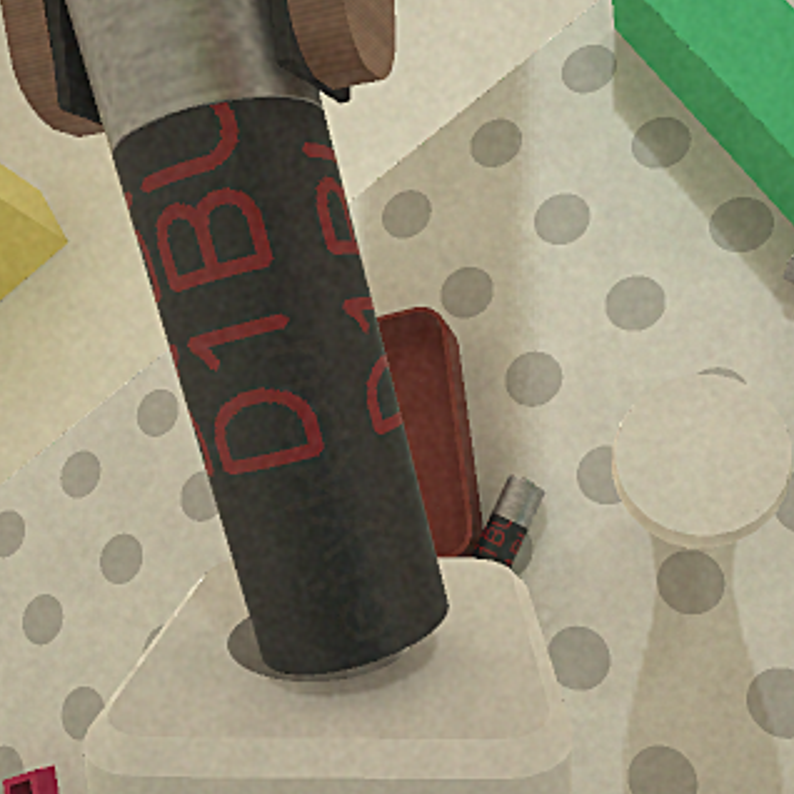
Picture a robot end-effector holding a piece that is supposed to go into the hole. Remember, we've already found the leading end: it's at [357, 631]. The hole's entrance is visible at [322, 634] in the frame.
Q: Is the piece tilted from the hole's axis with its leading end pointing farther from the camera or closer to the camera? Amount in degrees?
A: Closer, 6 degrees
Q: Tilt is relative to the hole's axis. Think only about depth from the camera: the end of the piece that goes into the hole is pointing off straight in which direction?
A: Toward the camera
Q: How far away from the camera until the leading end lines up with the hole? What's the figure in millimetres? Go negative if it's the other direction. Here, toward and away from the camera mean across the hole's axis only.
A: +6
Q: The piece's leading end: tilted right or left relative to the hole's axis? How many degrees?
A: Right, 13 degrees
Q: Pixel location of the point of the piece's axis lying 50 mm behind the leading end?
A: [208, 89]
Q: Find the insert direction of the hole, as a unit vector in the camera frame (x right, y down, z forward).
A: [0.00, 0.97, 0.24]
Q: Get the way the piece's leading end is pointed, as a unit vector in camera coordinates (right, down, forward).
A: [0.24, 0.96, 0.17]
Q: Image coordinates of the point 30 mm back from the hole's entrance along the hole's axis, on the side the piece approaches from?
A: [312, 340]
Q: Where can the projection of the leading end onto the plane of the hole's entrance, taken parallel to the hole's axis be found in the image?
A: [357, 658]
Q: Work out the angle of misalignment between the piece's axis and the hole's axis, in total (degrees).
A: 14 degrees
